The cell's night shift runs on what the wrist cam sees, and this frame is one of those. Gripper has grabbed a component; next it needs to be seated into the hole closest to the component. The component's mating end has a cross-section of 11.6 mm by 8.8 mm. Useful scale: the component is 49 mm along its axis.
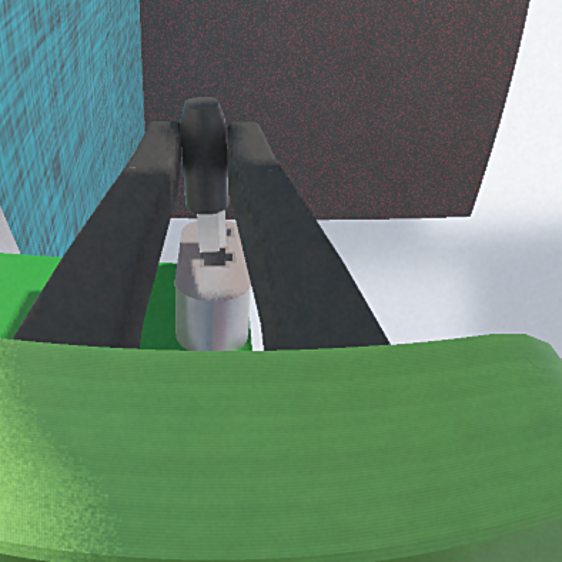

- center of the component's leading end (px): (209, 242)
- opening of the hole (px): (214, 256)
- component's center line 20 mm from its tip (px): (206, 189)
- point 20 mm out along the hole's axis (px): (216, 201)
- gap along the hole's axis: 3.2 mm
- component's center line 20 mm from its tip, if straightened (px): (210, 187)
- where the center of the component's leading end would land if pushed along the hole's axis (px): (209, 251)
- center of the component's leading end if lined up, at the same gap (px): (215, 248)
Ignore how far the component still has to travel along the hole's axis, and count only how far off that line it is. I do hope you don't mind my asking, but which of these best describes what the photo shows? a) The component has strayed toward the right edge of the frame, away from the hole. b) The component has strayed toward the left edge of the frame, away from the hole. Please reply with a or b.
b
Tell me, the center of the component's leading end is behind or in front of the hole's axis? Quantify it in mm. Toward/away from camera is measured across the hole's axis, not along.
4.1 mm behind
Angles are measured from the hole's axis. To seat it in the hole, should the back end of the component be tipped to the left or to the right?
right
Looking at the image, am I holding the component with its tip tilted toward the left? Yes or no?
No
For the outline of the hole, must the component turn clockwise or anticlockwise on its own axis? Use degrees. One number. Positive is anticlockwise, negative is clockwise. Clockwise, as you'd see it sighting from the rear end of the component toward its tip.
-1.0
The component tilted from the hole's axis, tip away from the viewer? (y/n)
yes
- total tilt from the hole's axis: 6.1 degrees
